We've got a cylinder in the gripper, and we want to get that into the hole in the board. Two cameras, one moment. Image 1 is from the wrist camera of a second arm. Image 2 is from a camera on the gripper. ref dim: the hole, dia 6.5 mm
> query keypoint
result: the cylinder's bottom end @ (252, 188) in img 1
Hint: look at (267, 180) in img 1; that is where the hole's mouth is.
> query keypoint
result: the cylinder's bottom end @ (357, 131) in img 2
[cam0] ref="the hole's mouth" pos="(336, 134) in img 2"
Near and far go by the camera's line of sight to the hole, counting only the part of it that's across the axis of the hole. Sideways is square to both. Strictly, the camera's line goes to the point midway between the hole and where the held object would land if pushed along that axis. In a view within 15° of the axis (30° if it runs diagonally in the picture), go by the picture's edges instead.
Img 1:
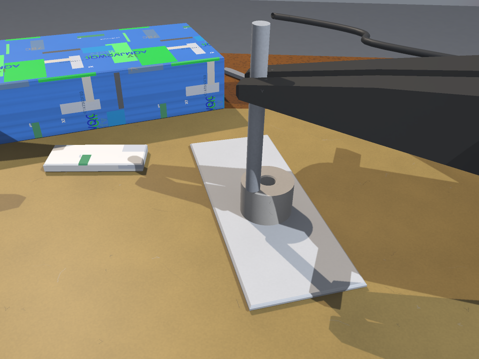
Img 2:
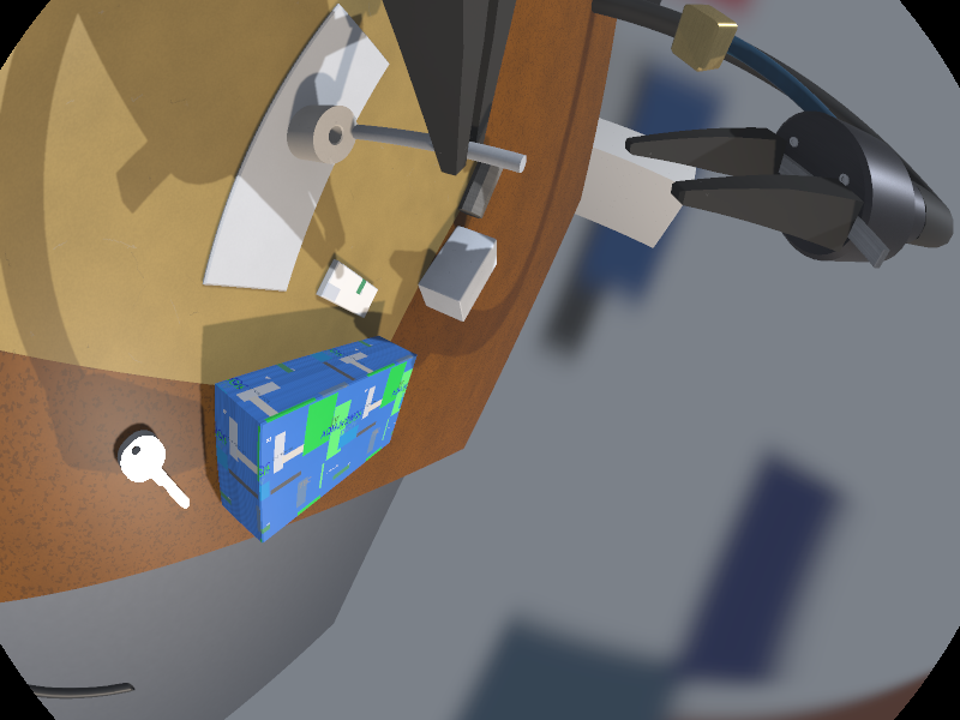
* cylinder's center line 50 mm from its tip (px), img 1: (259, 63)
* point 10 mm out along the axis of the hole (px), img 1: (268, 159)
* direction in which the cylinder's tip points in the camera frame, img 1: [-0.02, 0.82, 0.57]
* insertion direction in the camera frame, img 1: [-0.02, 0.83, 0.56]
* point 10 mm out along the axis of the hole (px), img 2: (357, 137)
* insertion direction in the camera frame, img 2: [-0.89, -0.41, 0.19]
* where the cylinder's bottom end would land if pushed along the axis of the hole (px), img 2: (355, 131)
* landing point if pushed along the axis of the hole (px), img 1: (252, 190)

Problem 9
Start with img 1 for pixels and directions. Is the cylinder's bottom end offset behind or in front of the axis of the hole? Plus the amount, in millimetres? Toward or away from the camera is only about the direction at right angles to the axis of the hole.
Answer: in front, 7.7 mm

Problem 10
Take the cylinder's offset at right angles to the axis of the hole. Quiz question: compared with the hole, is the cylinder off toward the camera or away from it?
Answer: Toward it

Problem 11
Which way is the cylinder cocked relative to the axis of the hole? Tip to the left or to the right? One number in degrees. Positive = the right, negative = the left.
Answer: 0

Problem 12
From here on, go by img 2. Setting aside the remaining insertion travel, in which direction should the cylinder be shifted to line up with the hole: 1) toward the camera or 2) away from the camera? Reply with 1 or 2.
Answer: 1
